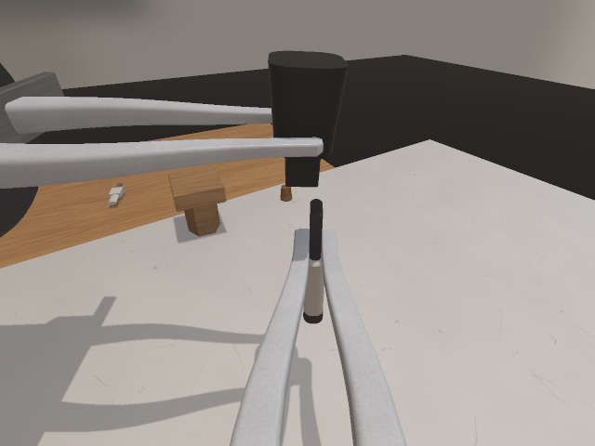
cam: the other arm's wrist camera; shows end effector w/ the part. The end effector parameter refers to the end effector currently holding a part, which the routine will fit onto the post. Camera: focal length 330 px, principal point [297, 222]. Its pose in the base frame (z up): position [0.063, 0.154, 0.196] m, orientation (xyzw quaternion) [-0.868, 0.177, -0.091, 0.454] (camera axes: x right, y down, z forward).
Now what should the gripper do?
Swing the part's tail end 3° left, pivoting on its leading end. Roll it 5° clockwise, as seen from its tail end. Move the part 6.8 mm right and 5.4 mm closer to the camera. Then slide it straight on.

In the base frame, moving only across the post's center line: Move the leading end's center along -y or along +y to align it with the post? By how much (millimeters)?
7.8 mm -y

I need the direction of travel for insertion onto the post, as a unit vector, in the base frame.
[0.01, 0.01, -1.00]

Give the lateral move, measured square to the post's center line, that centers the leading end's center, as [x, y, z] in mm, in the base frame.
[3.9, -7.8, -0.1]

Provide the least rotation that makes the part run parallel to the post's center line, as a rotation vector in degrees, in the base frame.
[-1, -3, 0]

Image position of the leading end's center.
[300, 175]

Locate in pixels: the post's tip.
[316, 205]

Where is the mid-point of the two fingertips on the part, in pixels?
[317, 128]

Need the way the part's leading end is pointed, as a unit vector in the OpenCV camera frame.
[-0.04, 0.81, 0.58]

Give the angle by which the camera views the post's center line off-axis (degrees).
58

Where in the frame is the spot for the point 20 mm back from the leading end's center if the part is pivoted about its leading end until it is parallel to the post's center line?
[300, 127]

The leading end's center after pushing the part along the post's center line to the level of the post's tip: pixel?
[300, 198]

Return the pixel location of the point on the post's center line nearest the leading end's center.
[317, 181]
